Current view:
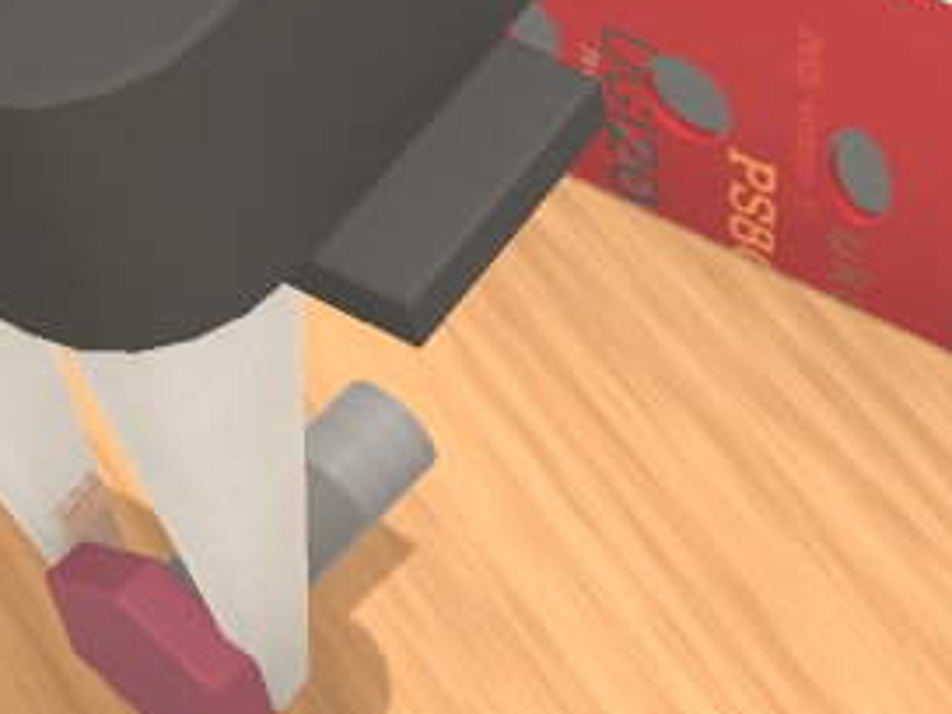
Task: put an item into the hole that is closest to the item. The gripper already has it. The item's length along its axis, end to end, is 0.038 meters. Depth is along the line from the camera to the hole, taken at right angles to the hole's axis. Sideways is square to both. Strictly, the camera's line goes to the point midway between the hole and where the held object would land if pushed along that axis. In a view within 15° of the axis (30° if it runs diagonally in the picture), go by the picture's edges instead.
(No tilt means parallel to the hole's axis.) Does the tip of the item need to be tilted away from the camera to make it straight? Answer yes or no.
yes
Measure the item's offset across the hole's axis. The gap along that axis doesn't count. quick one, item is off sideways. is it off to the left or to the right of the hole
to the right
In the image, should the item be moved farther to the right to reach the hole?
No
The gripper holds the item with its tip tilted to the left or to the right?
The tip is tilted to the right.
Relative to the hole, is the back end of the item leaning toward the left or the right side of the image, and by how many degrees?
Toward the left side, 2 degrees
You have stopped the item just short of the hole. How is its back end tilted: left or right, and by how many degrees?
Left, 2°
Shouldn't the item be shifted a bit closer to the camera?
Yes
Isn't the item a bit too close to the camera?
No
